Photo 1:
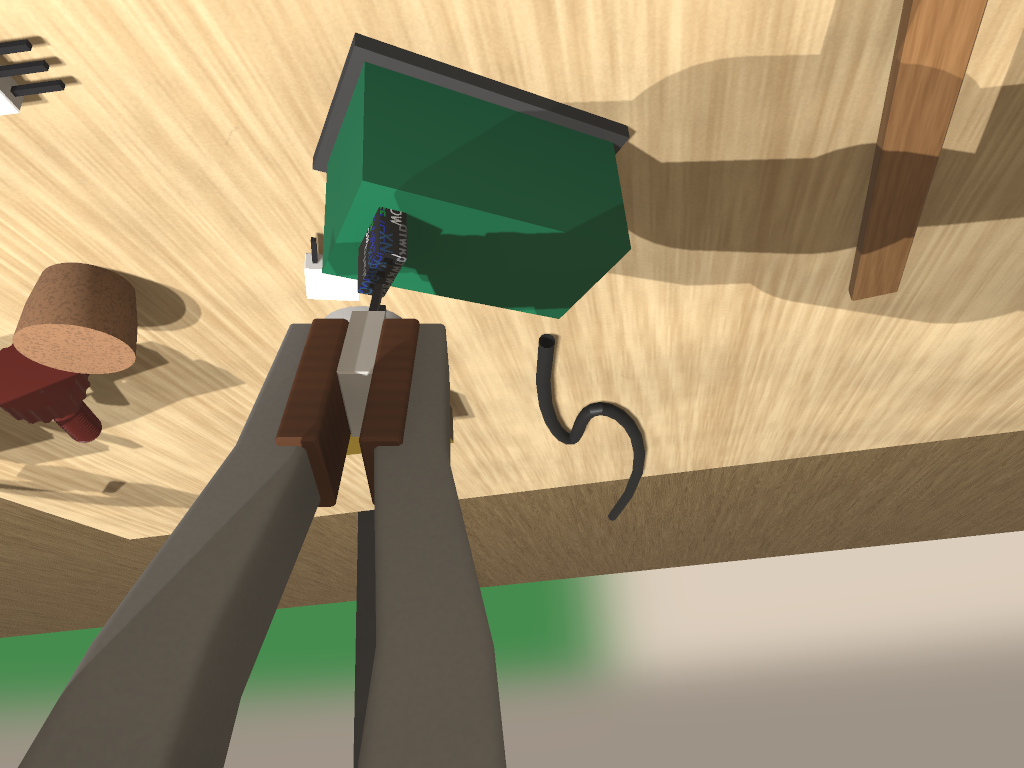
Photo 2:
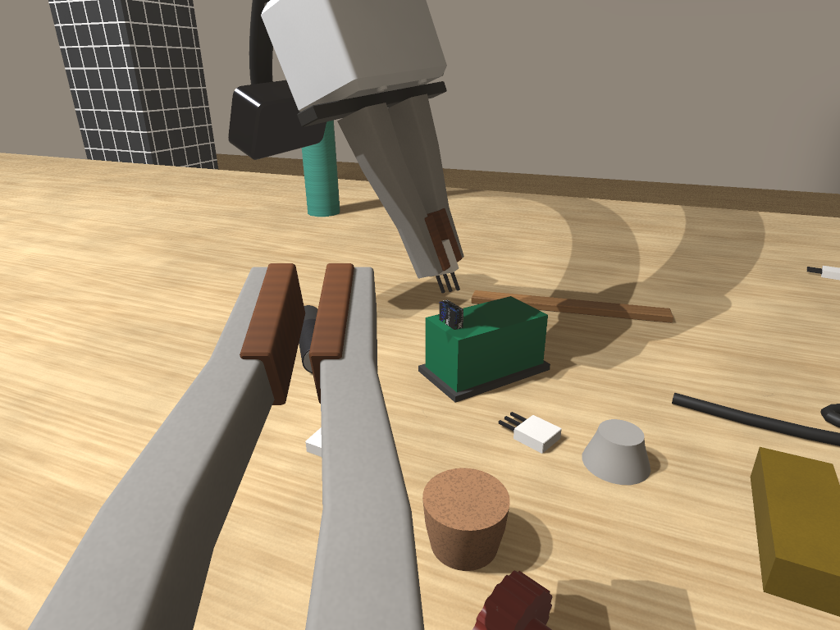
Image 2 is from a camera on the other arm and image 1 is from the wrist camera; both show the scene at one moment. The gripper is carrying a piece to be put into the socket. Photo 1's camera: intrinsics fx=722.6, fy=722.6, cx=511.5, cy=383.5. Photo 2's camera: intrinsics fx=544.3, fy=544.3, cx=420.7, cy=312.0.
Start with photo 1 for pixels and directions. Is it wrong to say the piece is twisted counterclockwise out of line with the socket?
No
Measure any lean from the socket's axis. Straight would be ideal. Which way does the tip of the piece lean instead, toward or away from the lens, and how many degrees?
Away from the lens, 20°
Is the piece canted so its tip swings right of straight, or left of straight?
Right
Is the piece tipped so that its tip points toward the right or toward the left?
Its tip points toward the right.
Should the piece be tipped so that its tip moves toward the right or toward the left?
Its tip should move toward the left.
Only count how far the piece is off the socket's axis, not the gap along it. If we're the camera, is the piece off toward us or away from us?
toward us
